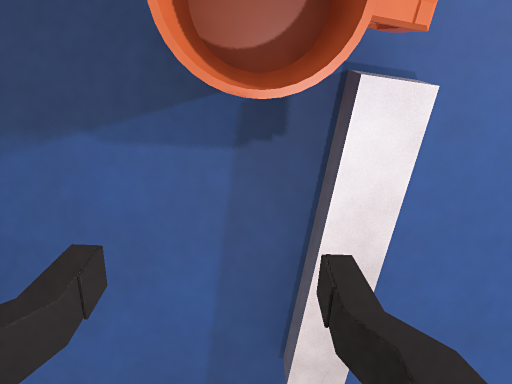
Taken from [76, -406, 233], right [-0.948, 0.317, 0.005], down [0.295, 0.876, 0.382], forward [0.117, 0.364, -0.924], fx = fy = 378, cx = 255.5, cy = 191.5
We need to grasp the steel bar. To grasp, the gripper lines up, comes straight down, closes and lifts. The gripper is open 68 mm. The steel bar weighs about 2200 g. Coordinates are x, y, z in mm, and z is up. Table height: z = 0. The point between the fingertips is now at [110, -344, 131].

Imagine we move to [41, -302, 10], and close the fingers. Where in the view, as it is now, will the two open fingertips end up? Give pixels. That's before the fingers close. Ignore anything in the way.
[304, 183] and [411, 187]

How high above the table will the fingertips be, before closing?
10 mm

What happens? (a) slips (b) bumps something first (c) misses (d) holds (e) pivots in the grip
e

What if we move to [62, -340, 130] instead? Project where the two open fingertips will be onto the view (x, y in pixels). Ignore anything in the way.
[252, 233] and [469, 242]

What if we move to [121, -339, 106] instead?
[110, 248] and [285, 254]

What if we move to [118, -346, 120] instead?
[94, 249] and [290, 257]

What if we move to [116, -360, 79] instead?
[121, 171] and [277, 178]
